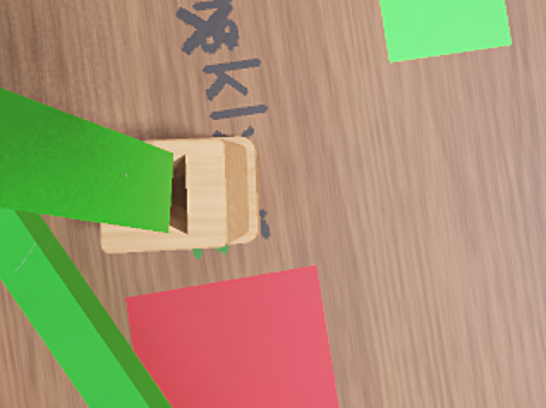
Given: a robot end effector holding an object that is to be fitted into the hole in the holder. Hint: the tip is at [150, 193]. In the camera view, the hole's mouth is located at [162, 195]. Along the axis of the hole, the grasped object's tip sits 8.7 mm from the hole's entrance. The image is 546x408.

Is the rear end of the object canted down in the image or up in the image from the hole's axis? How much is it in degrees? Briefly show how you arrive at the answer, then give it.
Tip at [150, 193]
50 mm back along its center line: [23, 161]
If it were straight, that would be at [80, 199]
The difference has a component of 38.1 px up in the image
At about 6.72 px/mm, that's 38.1 / 6.72 = 5.7 mm
Its rear end leans asin(5.7 / 50) = 7° that way, so its tip points down in the image
Final answer: up, 7 deg
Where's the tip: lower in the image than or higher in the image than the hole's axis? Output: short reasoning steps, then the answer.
Tip at [150, 193], hole at [162, 195]
Gap along the axis ≈ 8.7 mm
Pushed straight in, it lands at [158, 192]
Its miss has a component of 3.0 px up in the image
Scale that way ≈ 4.84 px/mm
Offset = 3.0 / 4.84 = 0.6 mm
Final answer: higher
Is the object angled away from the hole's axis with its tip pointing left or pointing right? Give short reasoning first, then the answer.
Tip at [150, 193]
50 mm back along its center line: [23, 161]
If it were straight, that would be at [80, 199]
The difference has a component of 59.9 px left
At about 7.05 px/mm, that's 59.9 / 7.05 = 8.5 mm
Its rear end leans asin(8.5 / 50) = 10° that way, so its tip points right
Final answer: right
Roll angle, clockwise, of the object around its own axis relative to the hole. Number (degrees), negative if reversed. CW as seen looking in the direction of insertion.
4
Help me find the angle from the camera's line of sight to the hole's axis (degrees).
11 deg
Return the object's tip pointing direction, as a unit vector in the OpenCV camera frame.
[0.04, 0.15, 0.99]
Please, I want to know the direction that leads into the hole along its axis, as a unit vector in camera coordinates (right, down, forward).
[-0.13, 0.04, 0.99]
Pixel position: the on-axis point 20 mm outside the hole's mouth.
[141, 197]
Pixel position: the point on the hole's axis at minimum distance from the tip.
[154, 196]
